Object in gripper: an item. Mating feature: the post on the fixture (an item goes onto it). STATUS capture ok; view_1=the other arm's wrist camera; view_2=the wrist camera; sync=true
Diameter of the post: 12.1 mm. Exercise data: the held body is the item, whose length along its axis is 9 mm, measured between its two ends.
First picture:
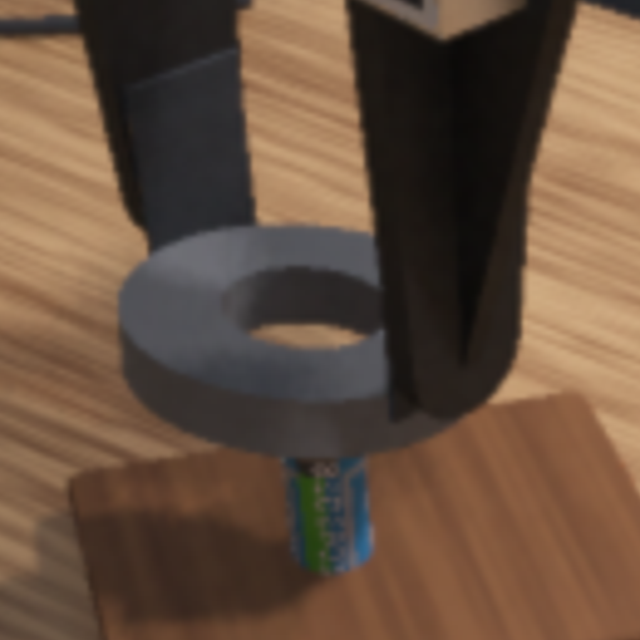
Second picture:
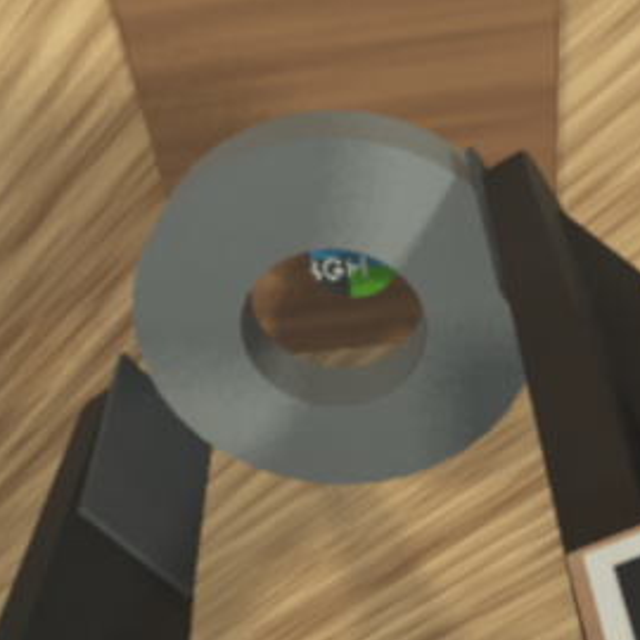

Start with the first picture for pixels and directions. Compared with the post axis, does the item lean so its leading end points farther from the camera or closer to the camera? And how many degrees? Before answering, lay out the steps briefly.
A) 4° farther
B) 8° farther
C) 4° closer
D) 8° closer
If it were straight, the item would be seen about 56° from end-on
It's seen about 60° from end-on
Its rear end leans 60 - 56 = 4° farther from the camera, so its leading end points closer to the camera
Answer: C
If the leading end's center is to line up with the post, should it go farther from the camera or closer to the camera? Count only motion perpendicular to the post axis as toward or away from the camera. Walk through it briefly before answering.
The first picture: leading end at [306, 363], post at [319, 411]
The second picture: leading end at [337, 295], post at [354, 261]
Let g be the gap along the axis, d the offset away from the first picture's camera, and s the offset to the right in the first picture
s ≈ -1.2 mm
In the first picture it looks 6.7 mm out along the axis: 0.82 g + 0.58 d = 6.7
In the second picture it looks -2.4 mm across the axis (right is positive): -1.0 d + 0.08 s = -2.4
Solving: g = 6.5 mm, d = 2.3 mm
Answer: closer
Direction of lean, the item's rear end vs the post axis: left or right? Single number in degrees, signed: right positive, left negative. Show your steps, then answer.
Leading end at [306, 363]
10 mm back along its center line: [307, 300]
If it were straight, that would be at [301, 302]
The difference has a component of 6.1 px right
At about 7.36 px/mm, that's 6.1 / 7.36 = 0.8 mm
Its rear end leans asin(0.8 / 10) = 5° that way, so its leading end points left
Answer: 5
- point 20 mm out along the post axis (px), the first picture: [308, 289]
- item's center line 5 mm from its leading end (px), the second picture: [335, 315]
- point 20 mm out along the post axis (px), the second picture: [357, 352]
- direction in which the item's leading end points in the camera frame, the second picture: [0.07, -0.56, 0.82]
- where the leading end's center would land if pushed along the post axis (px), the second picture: [337, 267]
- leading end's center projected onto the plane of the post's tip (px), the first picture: [310, 402]
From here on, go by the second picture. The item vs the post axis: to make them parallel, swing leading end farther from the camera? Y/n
no
